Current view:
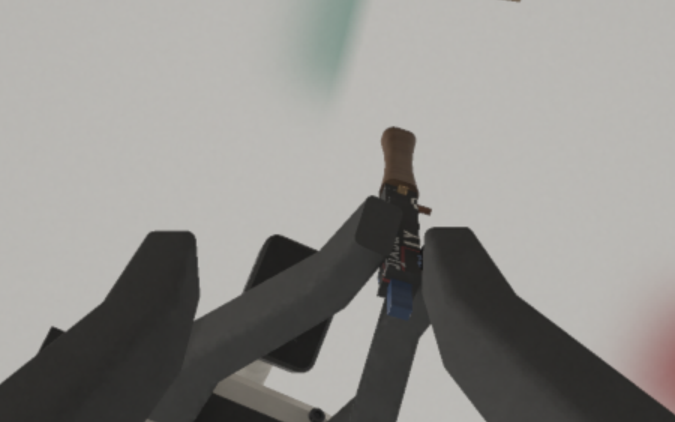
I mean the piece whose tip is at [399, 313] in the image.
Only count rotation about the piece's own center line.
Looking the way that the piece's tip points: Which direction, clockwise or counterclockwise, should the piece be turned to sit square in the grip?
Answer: counterclockwise
